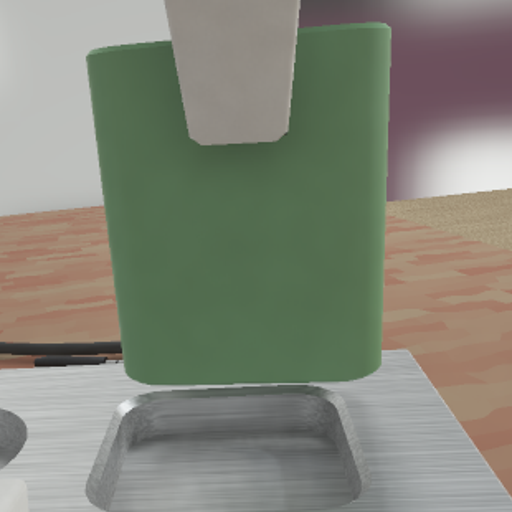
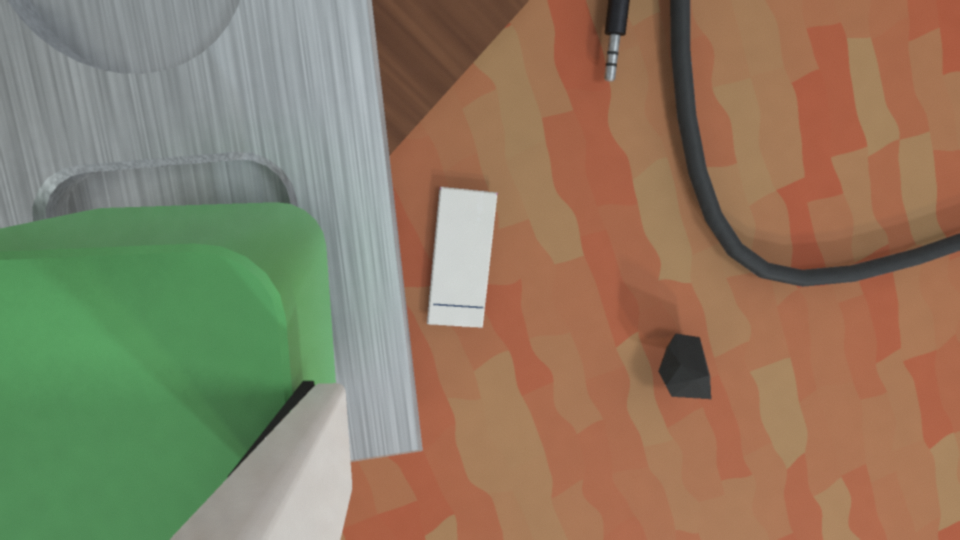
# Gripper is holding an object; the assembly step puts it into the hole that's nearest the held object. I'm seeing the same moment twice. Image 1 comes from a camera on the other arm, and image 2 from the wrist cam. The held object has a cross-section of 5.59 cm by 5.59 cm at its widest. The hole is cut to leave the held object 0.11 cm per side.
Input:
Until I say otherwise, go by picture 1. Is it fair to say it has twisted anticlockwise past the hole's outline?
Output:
No
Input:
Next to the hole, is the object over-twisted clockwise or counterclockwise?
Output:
clockwise
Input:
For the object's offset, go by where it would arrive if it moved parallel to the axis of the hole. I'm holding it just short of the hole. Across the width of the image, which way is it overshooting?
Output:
To the right.
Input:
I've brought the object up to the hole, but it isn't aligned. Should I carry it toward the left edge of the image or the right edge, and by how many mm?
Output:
The left edge, 7.7 mm
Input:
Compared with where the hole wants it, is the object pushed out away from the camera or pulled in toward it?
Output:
Pushed out
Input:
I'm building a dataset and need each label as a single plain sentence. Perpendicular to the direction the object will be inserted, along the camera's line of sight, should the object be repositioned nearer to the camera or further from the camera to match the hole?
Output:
It should be repositioned nearer to the camera.
